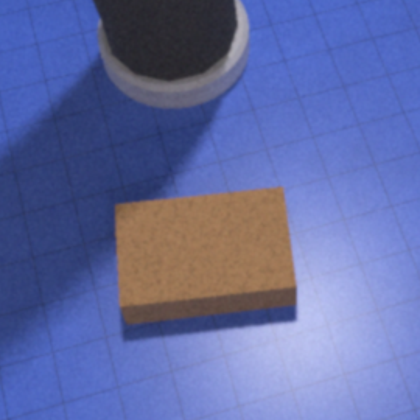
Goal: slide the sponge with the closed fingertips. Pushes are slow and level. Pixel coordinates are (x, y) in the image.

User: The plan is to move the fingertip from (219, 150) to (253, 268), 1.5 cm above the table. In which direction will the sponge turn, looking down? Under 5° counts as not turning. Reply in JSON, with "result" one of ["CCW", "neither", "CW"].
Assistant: {"result": "CW"}
